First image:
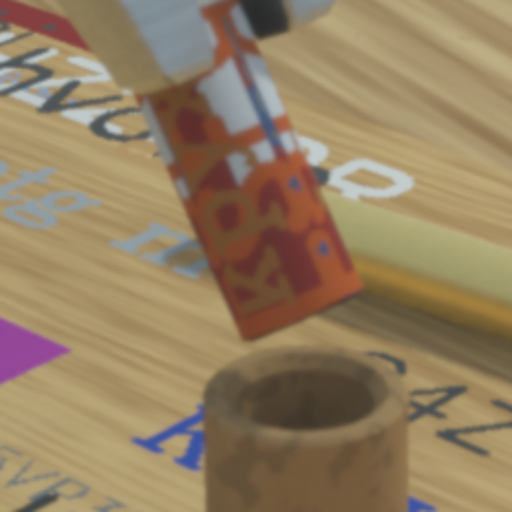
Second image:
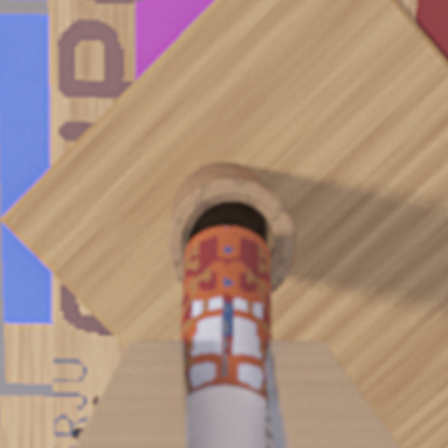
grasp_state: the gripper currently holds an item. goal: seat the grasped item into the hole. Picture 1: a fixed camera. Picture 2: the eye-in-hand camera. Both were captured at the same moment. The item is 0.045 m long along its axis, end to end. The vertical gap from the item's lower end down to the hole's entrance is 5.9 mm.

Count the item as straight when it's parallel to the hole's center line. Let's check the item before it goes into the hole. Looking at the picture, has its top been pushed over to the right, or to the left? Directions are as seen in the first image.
Left
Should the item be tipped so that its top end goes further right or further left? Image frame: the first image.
right
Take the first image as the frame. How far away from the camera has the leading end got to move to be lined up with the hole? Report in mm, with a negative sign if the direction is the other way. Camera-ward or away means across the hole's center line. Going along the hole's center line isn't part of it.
-1
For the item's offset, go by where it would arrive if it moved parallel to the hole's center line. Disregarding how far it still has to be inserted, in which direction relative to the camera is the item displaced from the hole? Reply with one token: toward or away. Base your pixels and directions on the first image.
away
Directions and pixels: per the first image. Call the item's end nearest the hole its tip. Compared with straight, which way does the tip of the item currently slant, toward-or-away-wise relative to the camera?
Toward the camera
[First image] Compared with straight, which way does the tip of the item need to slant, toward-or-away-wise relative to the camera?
Away from the camera
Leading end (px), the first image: [304, 318]
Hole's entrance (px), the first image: [305, 390]
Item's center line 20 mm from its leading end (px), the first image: [202, 86]
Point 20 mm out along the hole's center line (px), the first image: [304, 160]
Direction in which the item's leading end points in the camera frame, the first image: [0.40, 0.92, 0.00]
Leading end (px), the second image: [227, 257]
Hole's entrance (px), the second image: [232, 245]
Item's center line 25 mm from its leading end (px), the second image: [224, 415]
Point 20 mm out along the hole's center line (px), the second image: [239, 269]
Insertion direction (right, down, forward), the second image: [0.00, -0.29, 0.96]
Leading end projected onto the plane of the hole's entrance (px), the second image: [225, 251]
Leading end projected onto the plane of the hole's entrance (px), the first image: [305, 384]
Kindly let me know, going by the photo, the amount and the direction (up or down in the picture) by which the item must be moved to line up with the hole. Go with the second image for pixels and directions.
Up, 1 mm
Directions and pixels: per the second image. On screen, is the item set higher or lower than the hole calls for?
lower
